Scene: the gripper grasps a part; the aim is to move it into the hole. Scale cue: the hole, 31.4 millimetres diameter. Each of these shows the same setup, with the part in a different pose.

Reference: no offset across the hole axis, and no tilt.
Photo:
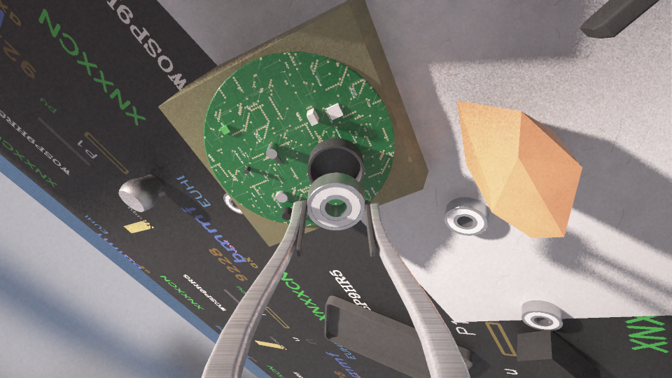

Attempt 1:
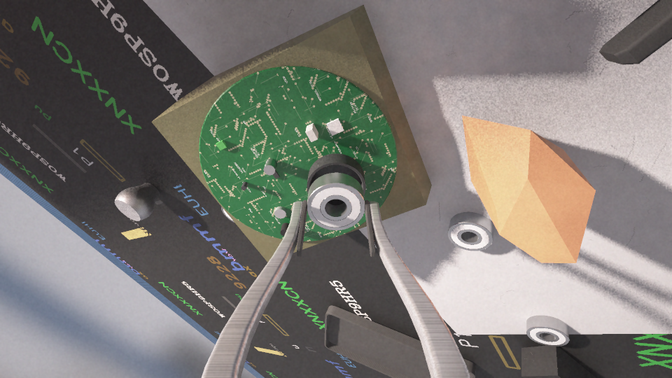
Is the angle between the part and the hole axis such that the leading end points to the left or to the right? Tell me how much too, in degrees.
0.0°
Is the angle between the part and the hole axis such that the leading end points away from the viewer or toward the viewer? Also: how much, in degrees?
0.0°
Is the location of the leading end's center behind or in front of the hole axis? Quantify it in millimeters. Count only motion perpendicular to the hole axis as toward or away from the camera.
5 mm in front
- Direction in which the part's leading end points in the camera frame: [0.00, -0.55, 0.84]
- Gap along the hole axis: 15 mm

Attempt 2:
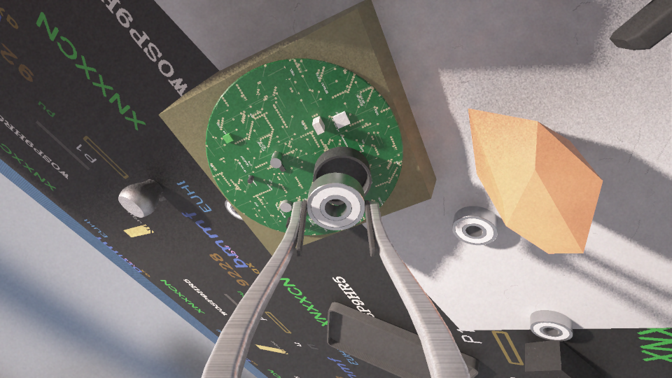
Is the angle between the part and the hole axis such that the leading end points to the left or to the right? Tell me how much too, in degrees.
1.9° right
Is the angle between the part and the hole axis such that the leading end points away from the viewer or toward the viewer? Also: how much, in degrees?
0.0°
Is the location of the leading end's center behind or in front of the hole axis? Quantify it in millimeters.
2 mm in front
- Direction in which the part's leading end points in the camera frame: [0.03, -0.55, 0.84]
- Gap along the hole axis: 18 mm

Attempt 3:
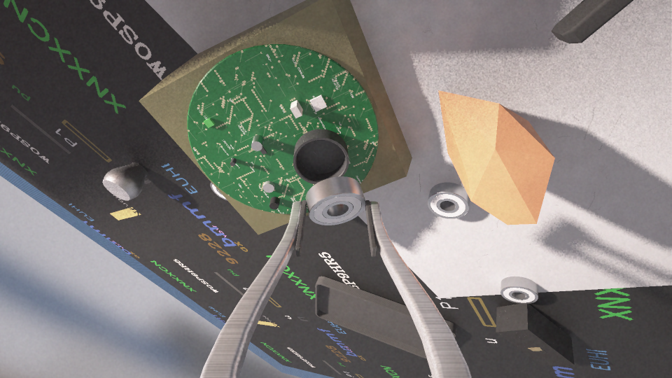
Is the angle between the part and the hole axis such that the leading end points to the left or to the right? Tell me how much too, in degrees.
10.2° left
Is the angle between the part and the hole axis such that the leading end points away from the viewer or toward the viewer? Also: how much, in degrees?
17.7° toward
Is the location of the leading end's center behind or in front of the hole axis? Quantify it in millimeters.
1 mm in front
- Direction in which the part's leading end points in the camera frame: [-0.22, -0.80, 0.56]
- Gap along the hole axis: 34 mm

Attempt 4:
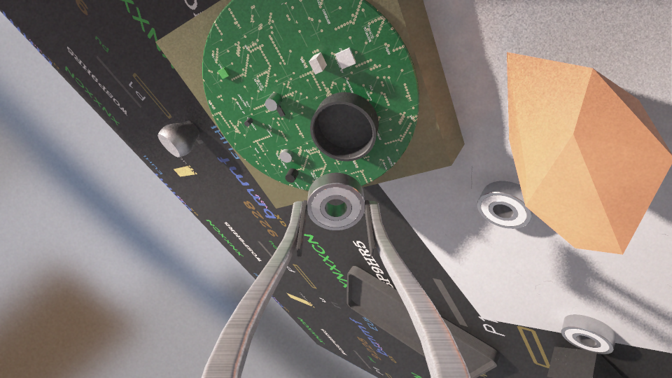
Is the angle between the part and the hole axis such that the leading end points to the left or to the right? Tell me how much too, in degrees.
9.9° left
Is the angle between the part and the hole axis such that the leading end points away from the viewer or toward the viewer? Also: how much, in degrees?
9.5° away
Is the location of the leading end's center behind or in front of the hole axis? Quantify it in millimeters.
30 mm behind
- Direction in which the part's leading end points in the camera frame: [0.00, -0.55, 0.84]
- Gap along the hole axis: 15 mm

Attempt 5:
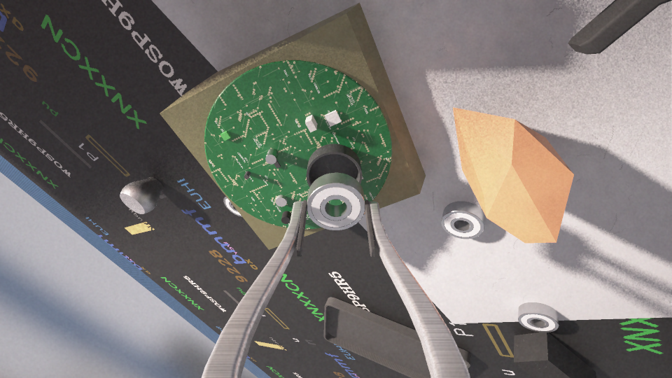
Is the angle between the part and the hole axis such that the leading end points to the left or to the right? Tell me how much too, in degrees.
0.0°
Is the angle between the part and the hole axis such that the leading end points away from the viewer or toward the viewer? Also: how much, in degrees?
0.0°
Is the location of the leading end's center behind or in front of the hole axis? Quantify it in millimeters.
5 mm in front
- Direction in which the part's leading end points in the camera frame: [0.00, -0.55, 0.84]
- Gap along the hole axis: 29 mm

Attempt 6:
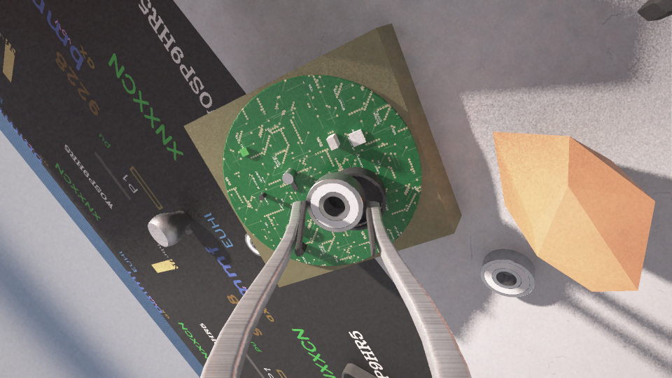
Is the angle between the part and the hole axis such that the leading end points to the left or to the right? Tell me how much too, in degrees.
4.7° right
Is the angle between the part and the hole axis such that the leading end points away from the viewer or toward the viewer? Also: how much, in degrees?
1.6° toward
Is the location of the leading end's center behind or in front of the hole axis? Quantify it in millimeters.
2 mm in front
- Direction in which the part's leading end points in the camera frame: [0.22, -0.37, 0.90]
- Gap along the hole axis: 4 mm

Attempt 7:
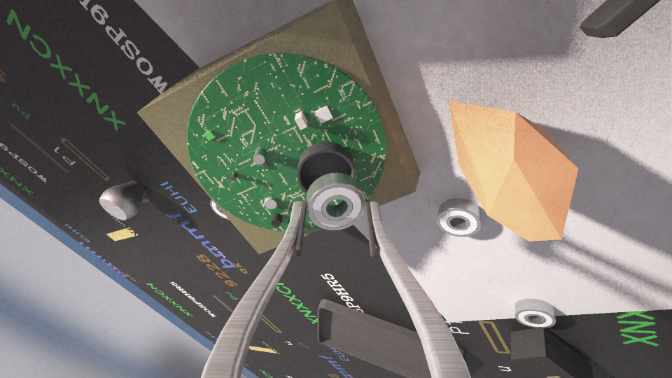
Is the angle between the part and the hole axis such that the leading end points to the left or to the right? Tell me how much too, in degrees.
5.9° left
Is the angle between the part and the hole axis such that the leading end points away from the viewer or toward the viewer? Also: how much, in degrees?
0.7° toward
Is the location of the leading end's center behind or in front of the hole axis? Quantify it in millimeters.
1 mm behind
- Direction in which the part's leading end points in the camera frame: [-0.15, -0.55, 0.82]
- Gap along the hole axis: 20 mm
